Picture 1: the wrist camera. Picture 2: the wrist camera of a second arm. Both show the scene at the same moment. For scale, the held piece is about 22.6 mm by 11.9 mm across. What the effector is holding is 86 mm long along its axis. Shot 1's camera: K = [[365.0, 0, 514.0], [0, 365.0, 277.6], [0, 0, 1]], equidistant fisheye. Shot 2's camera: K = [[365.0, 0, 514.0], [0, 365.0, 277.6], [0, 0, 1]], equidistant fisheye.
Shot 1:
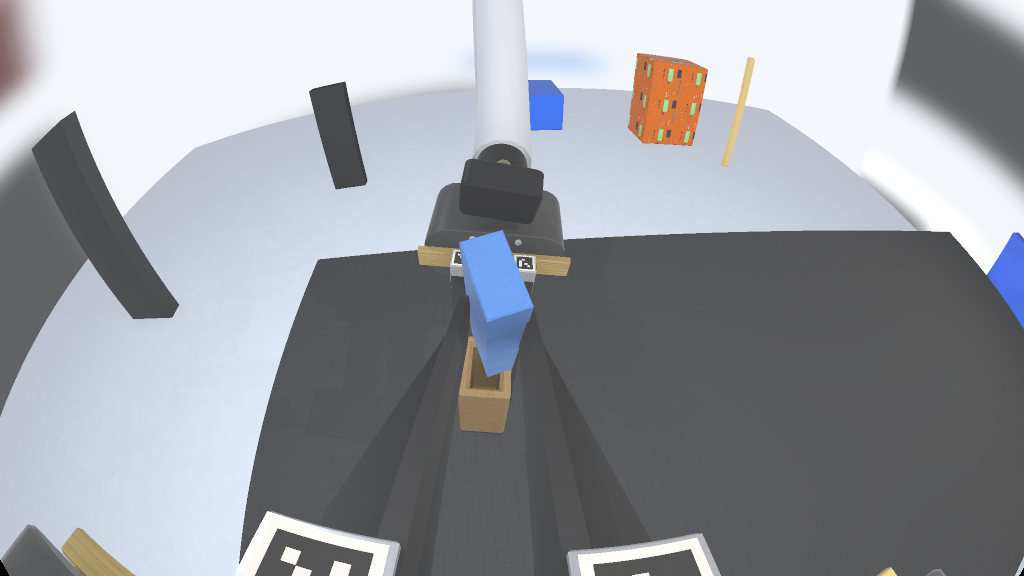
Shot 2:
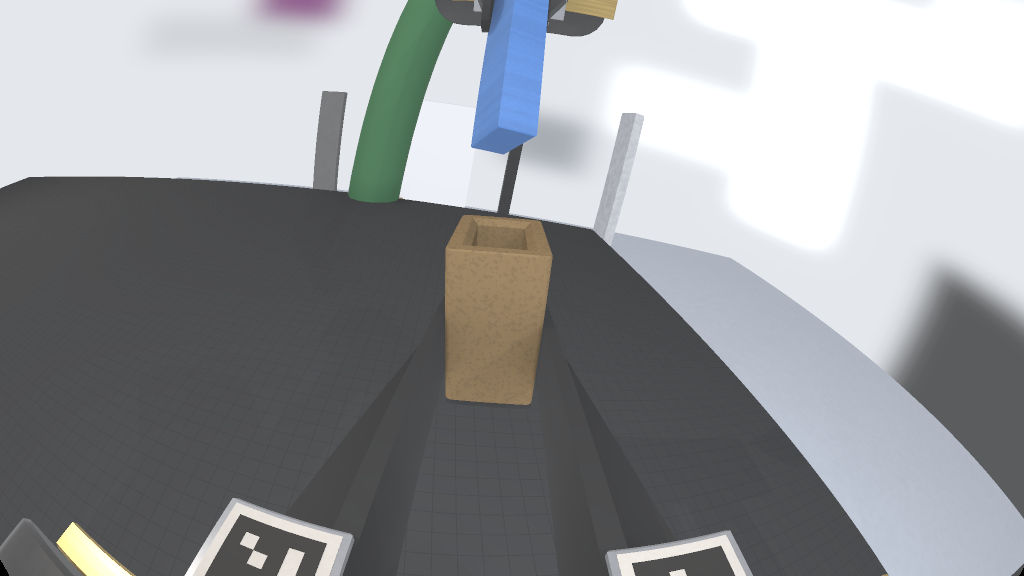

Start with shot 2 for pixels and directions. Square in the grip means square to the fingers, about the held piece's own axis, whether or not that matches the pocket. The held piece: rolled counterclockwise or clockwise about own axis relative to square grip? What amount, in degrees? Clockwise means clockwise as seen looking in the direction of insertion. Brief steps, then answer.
Across its tip, its midline runs from (484, 138) to (517, 146)
Square in the fingers, that would run from (483, 140) to (519, 144)
So it's rolled about 22° counterclockwise
So: Counterclockwise, 22°
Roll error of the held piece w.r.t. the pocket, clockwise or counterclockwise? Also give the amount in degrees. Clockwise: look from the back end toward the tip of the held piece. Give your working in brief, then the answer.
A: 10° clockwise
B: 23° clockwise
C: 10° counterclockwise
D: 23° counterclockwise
Across its tip, its midline runs from (484, 138) to (517, 146)
Matched to the pocket, that would run from (483, 140) to (519, 144)
So it's rolled about 23° counterclockwise
So: D
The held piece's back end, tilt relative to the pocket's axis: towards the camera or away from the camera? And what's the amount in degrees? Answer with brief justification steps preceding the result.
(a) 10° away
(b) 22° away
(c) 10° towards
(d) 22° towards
If it were straight, the held piece would be seen about 88° from end-on
It's seen about 110° from end-on
Its back end leans 110 - 88 = 22° away from the camera, so its tip points towards the camera
So: b
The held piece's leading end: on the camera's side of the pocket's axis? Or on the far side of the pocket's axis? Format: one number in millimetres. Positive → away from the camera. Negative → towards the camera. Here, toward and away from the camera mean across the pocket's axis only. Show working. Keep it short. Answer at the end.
Shot 2: tip at (501, 142), pocket at (500, 231)
Shot 1: tip at (491, 350), pocket at (486, 365)
Let g be the gap along the axis, d the offset away from shot 2's camera, and s the offset to the right in shot 2
s ≈ -2.0 mm
In shot 2 it looks 27.2 mm out along the axis: 0.96 g + 0.27 d = 27.2
In shot 1 it looks 7.2 mm out along the axis: 0.53 g - 0.85 d - 0.01 s = 7.2
Solving: g = 26.1 mm, d = 7.8 mm
So: +7.8
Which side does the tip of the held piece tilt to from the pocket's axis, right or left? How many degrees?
Left, 1°
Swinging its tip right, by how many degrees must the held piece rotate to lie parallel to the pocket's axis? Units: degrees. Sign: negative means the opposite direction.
+1
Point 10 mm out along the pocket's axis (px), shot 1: (486, 355)
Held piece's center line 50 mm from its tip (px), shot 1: (492, 317)
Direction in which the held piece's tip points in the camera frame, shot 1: [-0.07, 0.41, 0.91]
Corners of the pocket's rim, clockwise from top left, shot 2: (478, 219), (525, 223), (529, 247), (470, 243)
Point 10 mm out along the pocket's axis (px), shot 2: (503, 198)
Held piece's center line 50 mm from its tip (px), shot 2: (517, 15)
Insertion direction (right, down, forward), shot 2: [-0.09, 0.92, 0.39]
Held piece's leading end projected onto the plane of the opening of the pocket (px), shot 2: (494, 224)
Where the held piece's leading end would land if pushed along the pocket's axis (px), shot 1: (489, 378)
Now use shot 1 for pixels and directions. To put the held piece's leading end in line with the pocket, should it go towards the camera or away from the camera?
Away
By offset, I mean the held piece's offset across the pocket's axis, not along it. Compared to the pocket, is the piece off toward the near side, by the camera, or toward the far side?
Toward the near side, 7.7 mm.
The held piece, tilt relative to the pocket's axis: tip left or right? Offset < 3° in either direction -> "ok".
ok
